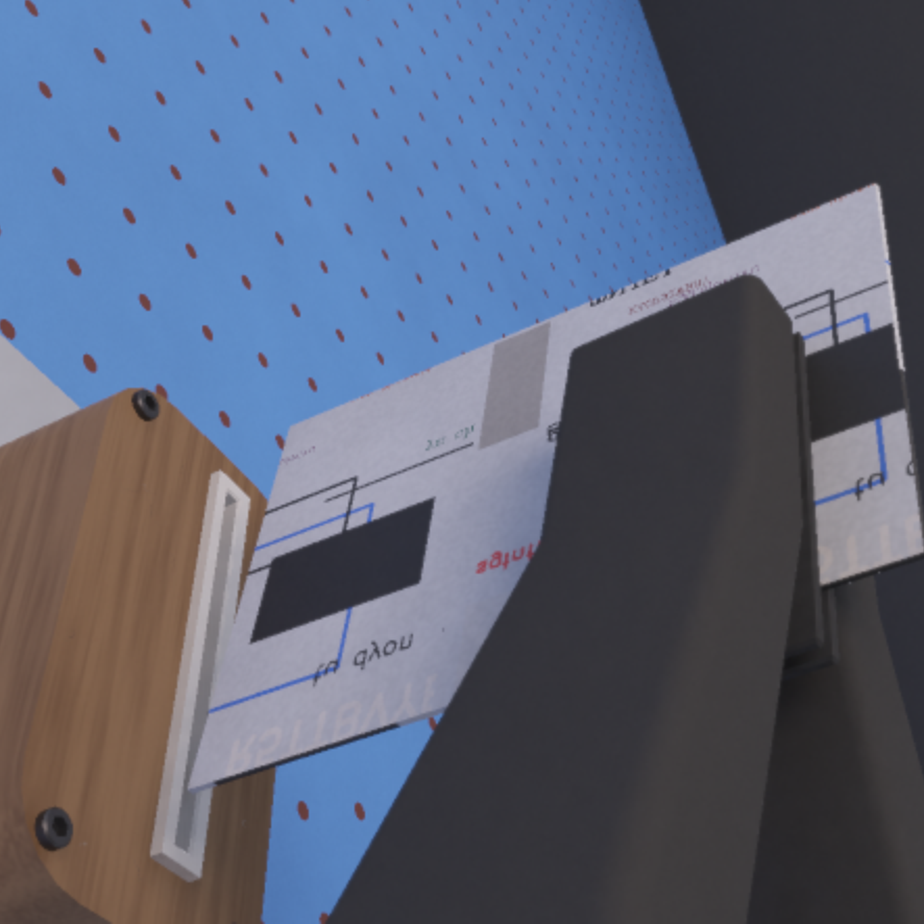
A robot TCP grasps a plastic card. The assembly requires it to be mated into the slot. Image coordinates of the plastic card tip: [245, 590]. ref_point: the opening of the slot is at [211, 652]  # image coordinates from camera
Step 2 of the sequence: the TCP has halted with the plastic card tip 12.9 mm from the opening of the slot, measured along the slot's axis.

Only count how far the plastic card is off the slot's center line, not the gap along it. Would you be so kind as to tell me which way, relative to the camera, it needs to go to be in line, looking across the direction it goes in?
Away from the camera
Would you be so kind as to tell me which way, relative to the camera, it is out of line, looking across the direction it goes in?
Toward the camera
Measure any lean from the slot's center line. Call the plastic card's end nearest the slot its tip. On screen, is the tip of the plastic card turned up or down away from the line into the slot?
up
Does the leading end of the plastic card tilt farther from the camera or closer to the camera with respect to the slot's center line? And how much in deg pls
Farther, 9 degrees
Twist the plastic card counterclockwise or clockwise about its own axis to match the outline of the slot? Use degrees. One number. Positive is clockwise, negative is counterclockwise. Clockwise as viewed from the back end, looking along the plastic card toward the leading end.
-1
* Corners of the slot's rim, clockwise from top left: [228, 490], [239, 500], [190, 852], [176, 842]
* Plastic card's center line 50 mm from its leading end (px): [598, 458]
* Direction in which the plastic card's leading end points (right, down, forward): [-0.88, 0.34, 0.33]
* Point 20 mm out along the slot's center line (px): [345, 597]
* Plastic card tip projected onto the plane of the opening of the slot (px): [156, 628]
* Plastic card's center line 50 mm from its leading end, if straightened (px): [614, 435]
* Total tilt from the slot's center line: 9 degrees
